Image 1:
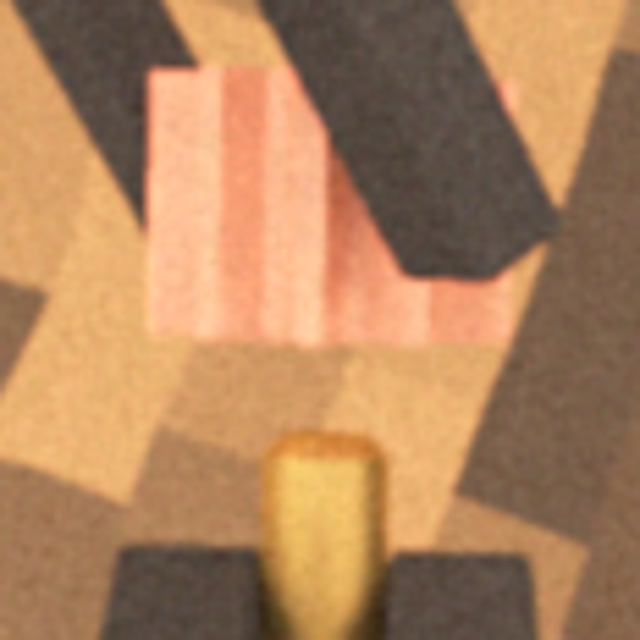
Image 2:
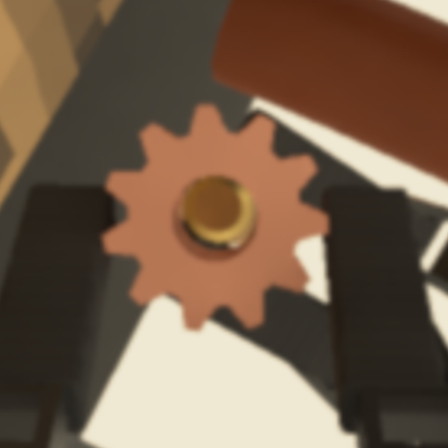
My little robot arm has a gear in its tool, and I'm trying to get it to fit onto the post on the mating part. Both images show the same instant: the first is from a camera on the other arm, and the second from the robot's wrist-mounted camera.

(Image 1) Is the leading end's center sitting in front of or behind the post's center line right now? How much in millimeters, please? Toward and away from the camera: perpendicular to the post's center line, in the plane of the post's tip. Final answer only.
0 mm
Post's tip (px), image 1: (326, 435)
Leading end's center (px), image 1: (327, 333)
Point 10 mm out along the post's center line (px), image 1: (329, 294)
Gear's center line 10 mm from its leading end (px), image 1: (330, 191)
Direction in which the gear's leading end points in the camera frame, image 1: [-0.02, 1.00, 0.06]
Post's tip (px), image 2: (218, 207)
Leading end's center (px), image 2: (218, 211)
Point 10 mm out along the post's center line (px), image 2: (216, 210)
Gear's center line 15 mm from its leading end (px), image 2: (215, 217)
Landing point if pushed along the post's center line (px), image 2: (219, 209)
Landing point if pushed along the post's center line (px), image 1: (325, 435)
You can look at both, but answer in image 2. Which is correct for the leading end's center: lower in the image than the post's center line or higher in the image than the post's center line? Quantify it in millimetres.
0 mm
